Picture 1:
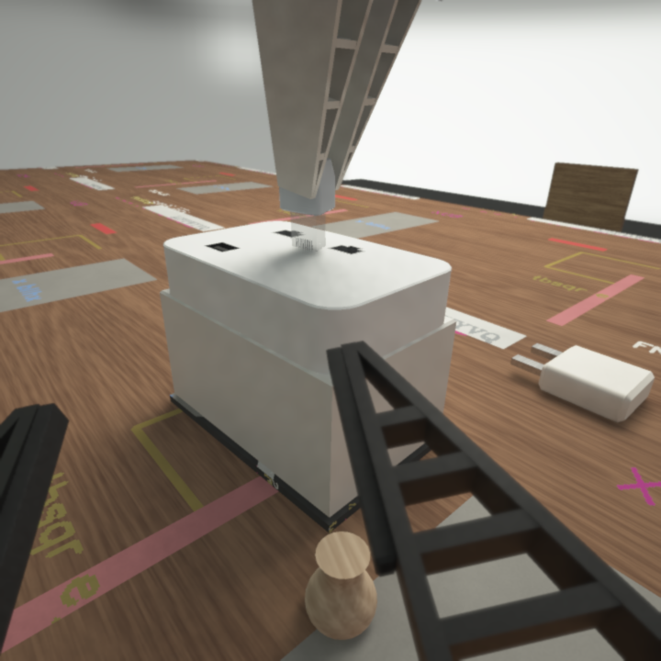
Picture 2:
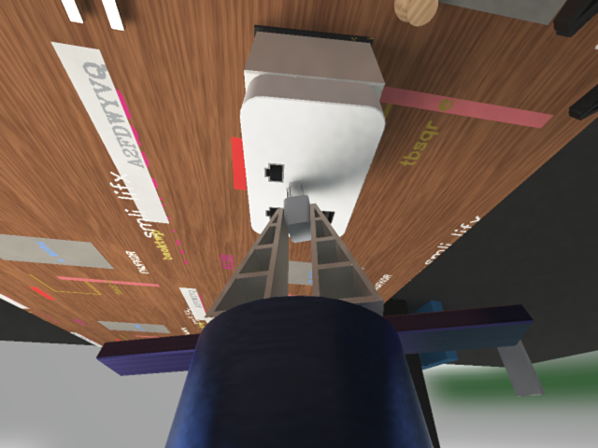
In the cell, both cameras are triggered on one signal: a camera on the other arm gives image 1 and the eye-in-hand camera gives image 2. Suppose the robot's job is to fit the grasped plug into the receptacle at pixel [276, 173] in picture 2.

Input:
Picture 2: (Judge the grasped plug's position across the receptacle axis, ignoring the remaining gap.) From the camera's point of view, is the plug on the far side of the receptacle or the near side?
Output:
The far side
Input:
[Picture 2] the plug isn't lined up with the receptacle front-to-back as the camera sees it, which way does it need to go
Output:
forward, toward the camera
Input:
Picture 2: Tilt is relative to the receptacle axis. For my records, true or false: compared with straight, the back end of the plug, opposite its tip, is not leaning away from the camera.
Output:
True
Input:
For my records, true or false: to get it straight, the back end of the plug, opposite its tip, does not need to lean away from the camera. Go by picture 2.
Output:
False
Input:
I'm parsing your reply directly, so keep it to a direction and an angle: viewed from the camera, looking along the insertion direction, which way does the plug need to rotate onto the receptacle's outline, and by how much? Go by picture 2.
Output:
clockwise 15°
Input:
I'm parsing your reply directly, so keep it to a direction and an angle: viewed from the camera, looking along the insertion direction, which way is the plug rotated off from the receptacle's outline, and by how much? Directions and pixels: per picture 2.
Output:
counterclockwise 15°
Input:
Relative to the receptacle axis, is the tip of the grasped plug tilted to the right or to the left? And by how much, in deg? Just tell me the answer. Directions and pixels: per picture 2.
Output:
Left, 5 deg
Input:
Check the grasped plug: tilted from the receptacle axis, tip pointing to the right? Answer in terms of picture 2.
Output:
No
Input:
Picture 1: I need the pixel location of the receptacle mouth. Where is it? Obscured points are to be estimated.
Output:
[346, 249]
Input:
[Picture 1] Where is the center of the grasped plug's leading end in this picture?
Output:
[308, 246]
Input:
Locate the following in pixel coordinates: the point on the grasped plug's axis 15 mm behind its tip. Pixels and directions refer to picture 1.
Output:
[307, 208]
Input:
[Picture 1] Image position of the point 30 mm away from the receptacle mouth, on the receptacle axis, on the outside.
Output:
[349, 171]
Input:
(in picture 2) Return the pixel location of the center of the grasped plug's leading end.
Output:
[296, 188]
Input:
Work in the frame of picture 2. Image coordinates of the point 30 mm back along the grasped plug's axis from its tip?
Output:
[300, 228]
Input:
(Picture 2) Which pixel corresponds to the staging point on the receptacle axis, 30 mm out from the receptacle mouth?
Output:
[271, 214]
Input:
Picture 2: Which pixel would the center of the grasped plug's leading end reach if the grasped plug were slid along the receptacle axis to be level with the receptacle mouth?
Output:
[296, 186]
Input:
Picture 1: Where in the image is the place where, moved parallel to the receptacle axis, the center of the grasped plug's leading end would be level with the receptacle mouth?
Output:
[308, 250]
